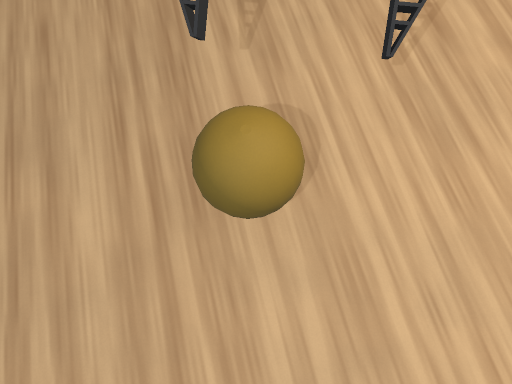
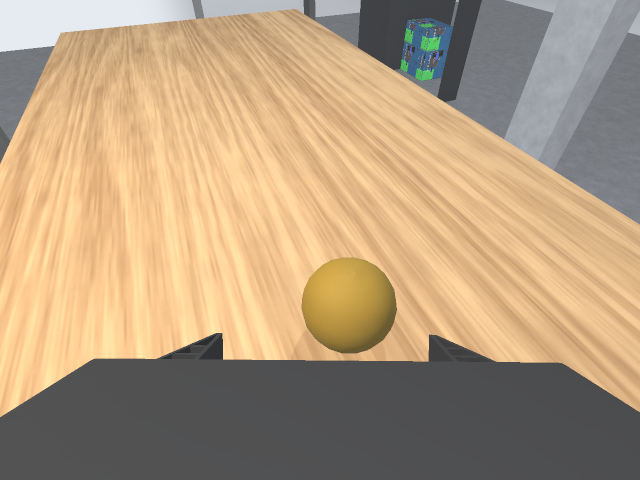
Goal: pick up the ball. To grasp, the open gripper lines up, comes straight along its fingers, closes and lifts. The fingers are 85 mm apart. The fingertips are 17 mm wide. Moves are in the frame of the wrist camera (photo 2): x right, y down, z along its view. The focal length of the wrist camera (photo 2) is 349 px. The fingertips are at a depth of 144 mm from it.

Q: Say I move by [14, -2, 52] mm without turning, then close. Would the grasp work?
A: Yes.
